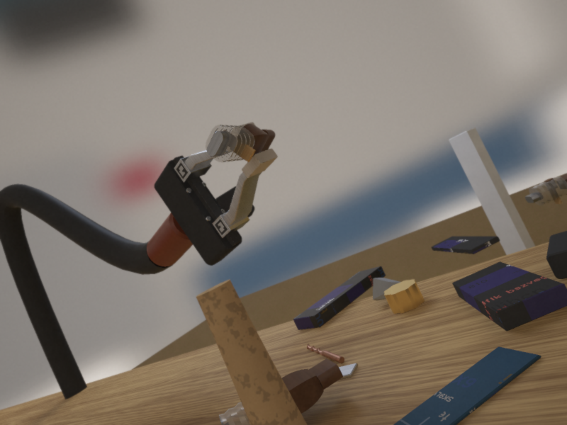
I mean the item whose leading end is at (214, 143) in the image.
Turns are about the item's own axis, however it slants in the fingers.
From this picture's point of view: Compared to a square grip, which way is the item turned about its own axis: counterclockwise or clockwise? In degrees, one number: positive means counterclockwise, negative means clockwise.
19.3
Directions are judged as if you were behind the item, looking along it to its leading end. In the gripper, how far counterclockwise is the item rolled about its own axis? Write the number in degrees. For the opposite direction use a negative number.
-19.3
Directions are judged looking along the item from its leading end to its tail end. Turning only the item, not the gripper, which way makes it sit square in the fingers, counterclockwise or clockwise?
Clockwise
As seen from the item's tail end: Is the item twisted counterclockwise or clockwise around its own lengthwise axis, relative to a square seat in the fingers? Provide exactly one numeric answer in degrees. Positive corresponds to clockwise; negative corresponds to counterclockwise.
19.3
